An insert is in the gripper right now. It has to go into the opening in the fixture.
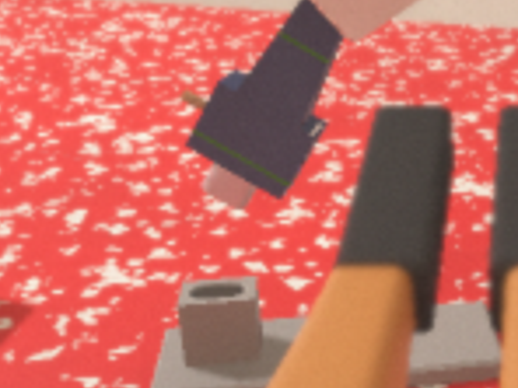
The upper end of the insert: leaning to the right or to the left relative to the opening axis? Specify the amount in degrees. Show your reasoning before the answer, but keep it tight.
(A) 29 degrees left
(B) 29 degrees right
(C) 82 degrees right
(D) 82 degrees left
Tip at (223, 196)
30 mm back along its center line: (288, 79)
If it were straight, that would be at (208, 57)
The difference has a component of 76.3 px to the right
At about 5.21 px/mm, that's 76.3 / 5.21 = 14.6 mm
Its upper end leans asin(14.6 / 30) = 29° that way, so its tip points to the left
Answer: B
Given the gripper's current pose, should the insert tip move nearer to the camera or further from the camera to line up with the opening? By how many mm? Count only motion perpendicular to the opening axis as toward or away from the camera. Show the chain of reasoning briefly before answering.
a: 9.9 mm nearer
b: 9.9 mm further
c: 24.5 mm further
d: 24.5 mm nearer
Tip at (223, 196), opening at (218, 290)
Gap along the axis ≈ 26.7 mm
Pushed straight in, it lands at (236, 308)
Its miss has a component of 20.3 px nearer to the camera
Scale that way ≈ 2.05 px/mm
Offset = 20.3 / 2.05 = 9.9 mm
Answer: b
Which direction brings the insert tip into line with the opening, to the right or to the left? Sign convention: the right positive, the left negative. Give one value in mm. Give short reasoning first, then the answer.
Tip at (223, 196), opening at (218, 290)
Gap along the axis ≈ 26.7 mm
Pushed straight in, it lands at (236, 308)
Its miss has a component of 15.9 px to the right
Scale that way ≈ 4.7 px/mm
Offset = 15.9 / 4.7 = 3.4 mm
Answer: -3.4
